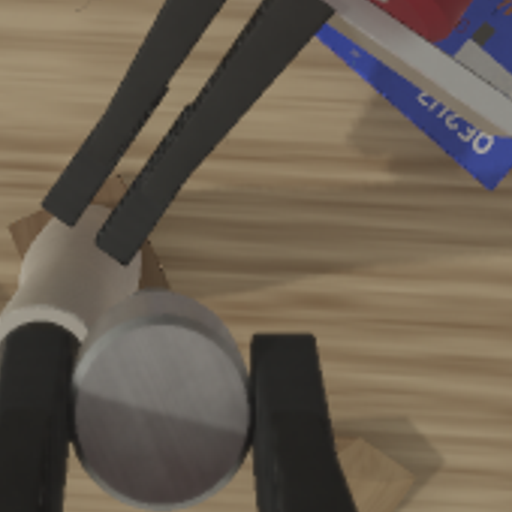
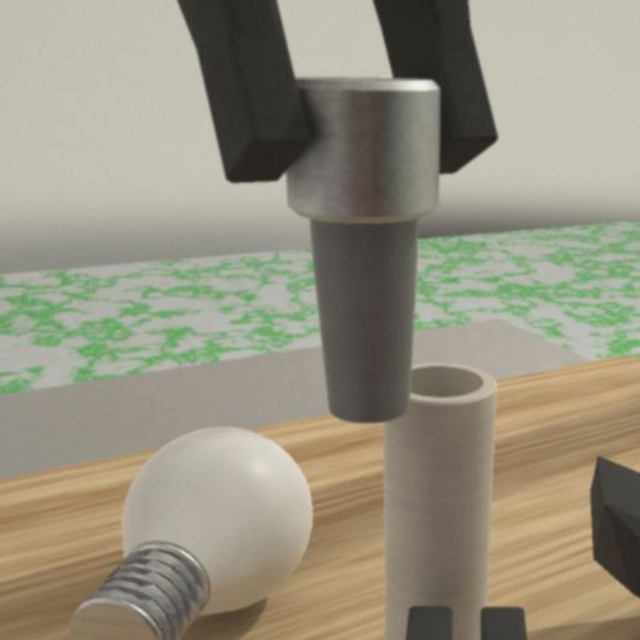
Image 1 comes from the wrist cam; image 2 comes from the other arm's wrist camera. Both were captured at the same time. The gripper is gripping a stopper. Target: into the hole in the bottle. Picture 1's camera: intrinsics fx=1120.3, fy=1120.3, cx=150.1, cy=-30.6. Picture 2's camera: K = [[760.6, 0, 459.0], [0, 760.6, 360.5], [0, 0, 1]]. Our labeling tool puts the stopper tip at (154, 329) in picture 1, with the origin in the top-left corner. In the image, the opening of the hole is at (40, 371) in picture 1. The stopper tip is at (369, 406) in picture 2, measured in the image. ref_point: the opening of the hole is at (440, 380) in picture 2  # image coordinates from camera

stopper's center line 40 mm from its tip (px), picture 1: (160, 398)
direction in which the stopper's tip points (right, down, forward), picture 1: [-0.01, 0.12, 0.99]
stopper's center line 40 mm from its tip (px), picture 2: (362, 132)
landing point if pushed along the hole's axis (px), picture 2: (369, 414)
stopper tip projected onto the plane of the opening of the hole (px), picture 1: (154, 327)

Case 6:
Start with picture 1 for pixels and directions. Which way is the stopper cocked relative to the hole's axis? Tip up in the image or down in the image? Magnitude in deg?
down, 1°

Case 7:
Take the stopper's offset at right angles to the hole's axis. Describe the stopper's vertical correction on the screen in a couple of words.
Move it down

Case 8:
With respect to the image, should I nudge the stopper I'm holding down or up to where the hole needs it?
down

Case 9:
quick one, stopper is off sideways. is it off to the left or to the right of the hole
to the right

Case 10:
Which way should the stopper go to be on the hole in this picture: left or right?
left

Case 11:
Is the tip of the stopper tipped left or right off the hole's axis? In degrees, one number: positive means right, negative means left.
-1
